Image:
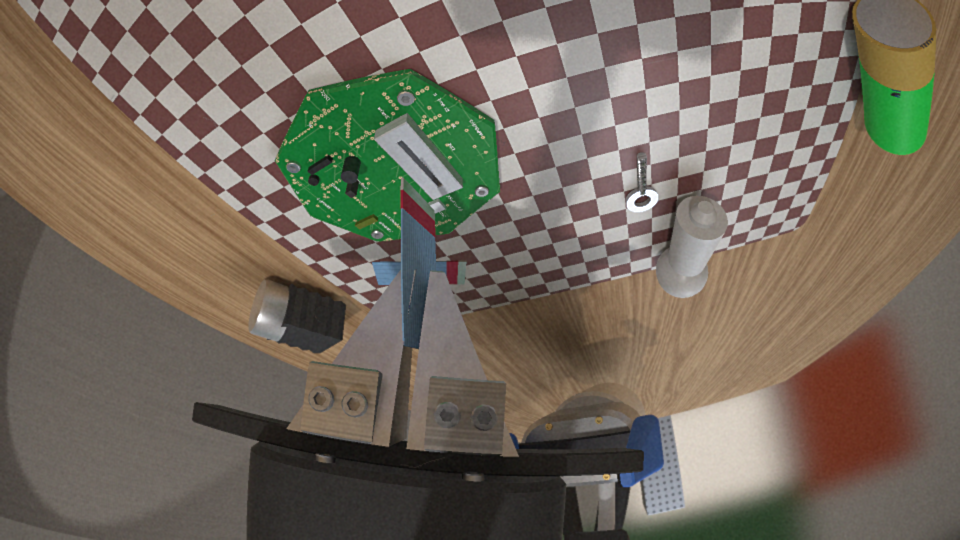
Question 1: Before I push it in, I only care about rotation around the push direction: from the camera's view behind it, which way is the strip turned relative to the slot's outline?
Clockwise
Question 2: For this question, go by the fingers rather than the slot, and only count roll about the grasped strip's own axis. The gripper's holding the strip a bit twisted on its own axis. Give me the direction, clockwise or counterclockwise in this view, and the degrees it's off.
Counterclockwise, 20.4°
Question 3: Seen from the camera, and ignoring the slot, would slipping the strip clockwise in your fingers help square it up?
Yes
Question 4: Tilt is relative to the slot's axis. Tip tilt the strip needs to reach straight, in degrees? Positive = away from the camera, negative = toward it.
+12.1°
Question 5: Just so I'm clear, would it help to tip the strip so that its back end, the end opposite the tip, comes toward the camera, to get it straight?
Yes
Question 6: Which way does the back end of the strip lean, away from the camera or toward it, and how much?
Away from the camera, 12.1 degrees.
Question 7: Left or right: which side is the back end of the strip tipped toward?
Right
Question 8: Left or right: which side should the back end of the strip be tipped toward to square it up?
Left
